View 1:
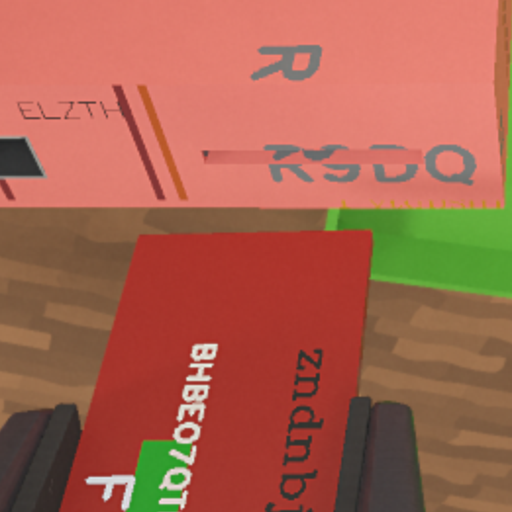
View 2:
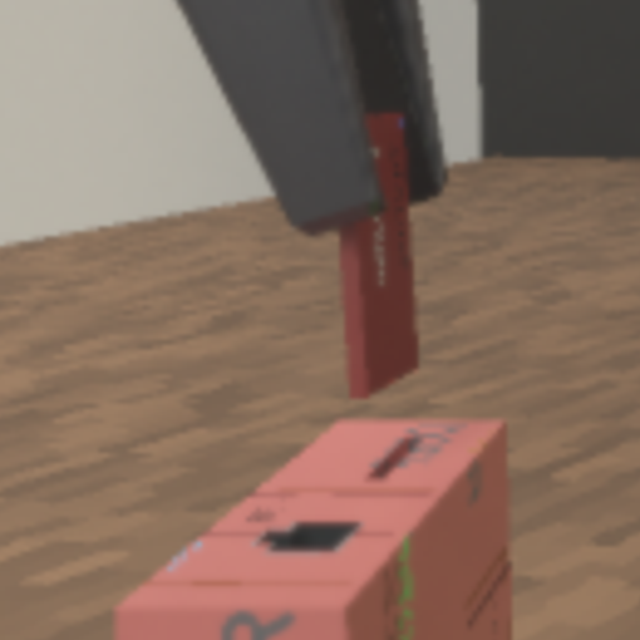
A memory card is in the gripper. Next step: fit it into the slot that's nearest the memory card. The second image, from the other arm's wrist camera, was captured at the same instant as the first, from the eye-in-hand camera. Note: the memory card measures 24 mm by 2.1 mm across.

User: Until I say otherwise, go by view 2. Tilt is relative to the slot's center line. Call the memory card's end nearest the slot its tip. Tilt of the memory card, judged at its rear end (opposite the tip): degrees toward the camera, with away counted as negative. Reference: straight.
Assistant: -3°
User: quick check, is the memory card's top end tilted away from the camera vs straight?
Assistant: yes
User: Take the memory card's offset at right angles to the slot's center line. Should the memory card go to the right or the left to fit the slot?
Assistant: It should go to the right.
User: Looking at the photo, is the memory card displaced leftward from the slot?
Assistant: Yes
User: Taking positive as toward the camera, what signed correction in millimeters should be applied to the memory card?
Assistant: -4.0 mm
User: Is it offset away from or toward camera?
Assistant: Toward
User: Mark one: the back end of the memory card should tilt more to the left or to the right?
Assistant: right
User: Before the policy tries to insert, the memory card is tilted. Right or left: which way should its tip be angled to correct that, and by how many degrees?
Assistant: Left, 2 degrees
